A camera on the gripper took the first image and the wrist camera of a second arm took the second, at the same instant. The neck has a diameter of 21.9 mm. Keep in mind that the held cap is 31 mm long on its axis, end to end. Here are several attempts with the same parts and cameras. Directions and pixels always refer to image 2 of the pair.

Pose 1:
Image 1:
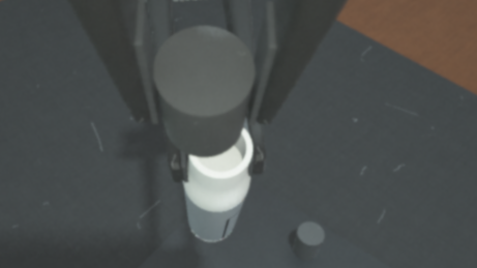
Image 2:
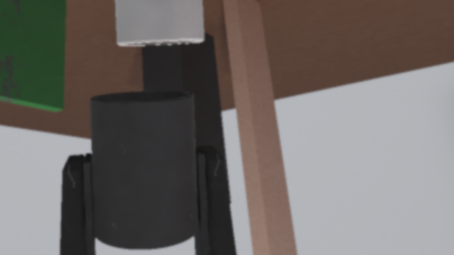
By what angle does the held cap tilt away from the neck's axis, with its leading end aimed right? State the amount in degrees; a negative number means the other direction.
1

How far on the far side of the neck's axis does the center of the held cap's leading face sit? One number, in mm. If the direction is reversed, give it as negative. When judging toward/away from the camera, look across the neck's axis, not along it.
-4
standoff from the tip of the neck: 13 mm

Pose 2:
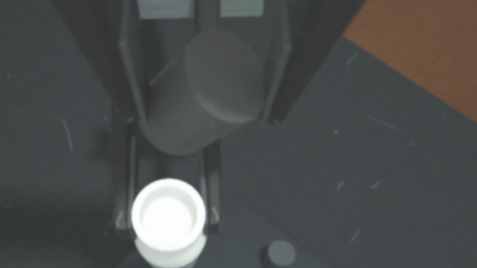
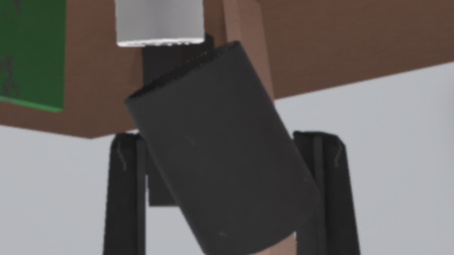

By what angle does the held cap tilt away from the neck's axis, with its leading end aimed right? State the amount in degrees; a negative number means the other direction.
-25

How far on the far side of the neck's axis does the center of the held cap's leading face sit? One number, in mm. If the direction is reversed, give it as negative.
-29
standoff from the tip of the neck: 6 mm
